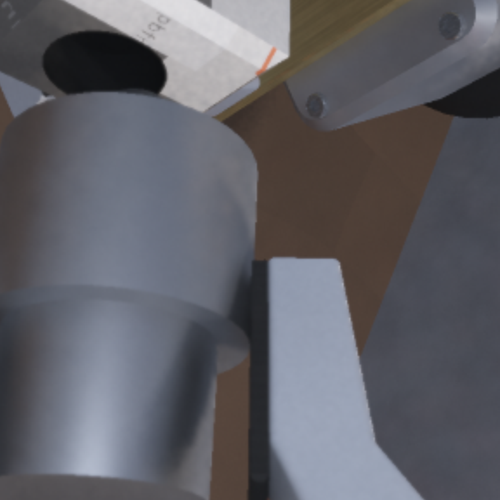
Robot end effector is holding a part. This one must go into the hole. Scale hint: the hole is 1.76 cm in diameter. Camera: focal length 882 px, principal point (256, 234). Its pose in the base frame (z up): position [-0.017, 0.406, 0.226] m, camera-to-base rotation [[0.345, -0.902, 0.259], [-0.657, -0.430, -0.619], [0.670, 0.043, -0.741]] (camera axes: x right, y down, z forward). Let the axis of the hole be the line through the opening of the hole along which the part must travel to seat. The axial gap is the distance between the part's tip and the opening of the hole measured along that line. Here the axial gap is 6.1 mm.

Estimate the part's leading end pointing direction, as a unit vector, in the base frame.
[0.93, 0.08, -0.35]
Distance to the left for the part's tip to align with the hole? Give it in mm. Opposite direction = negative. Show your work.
Leading end at (138, 107), hole at (105, 71)
Gap along the axis ≈ 6.1 mm
Pushed straight in, it lands at (141, 71)
Its miss has a component of 36.1 px to the right
Scale that way ≈ 7.18 px/mm
Offset = 36.1 / 7.18 = 5.0 mm
Answer: +5.0
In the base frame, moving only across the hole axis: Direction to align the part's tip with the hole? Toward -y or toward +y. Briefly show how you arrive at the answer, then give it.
Move to the right ≈ -5.0 mm, along [0.28, -0.80, 0.54]
Move away from the viewer ≈ 1.2 mm, along [-0.24, -0.60, -0.76]
y: -5.0 × -0.8 + 1.2 × -0.6 = 3.3 mm
Answer: +y
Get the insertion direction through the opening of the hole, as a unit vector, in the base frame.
[0.93, 0.09, -0.36]
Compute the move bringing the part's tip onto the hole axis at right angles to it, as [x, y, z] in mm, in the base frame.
[-1.7, 3.3, -3.6]
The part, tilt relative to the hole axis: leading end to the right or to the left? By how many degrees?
right, 1°
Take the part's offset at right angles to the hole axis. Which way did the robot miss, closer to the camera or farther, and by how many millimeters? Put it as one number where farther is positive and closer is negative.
-1.2 mm
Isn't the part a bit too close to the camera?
Yes
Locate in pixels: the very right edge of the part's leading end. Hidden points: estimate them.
(168, 111)
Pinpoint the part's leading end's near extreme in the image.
(140, 89)
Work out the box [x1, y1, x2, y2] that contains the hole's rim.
[42, 30, 167, 106]
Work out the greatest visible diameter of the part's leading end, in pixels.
62 px
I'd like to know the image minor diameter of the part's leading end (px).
35 px
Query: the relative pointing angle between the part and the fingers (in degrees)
21°
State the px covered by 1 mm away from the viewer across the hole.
4.3
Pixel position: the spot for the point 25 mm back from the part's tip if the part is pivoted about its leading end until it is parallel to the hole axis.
(121, 271)
